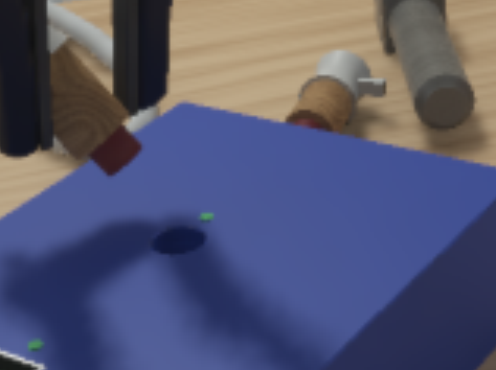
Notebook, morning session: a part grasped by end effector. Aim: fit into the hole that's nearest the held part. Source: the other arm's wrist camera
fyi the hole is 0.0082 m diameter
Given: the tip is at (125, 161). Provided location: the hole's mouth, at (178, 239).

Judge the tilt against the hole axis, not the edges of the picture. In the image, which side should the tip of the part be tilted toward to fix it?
Left
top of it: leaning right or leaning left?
left
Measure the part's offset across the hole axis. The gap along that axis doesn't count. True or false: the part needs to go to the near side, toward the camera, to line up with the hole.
True
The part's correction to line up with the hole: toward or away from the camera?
Toward
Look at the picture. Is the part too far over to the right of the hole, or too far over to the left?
left
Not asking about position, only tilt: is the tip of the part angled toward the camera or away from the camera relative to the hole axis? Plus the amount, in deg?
toward, 16 deg
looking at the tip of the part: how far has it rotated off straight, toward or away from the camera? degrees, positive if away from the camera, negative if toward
-16°
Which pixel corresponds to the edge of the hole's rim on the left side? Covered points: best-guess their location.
(151, 243)
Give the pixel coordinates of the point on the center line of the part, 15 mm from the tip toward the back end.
(60, 90)
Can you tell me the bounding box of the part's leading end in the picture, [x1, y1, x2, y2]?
[108, 146, 143, 177]
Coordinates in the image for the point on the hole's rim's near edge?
(180, 253)
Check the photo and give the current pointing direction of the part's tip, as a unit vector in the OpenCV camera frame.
[0.65, 0.74, 0.18]
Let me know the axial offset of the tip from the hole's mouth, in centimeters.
0.88 cm
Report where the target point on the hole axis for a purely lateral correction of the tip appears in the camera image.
(170, 188)
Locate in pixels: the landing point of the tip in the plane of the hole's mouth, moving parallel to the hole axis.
(133, 211)
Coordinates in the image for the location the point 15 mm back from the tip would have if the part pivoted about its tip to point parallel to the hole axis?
(112, 73)
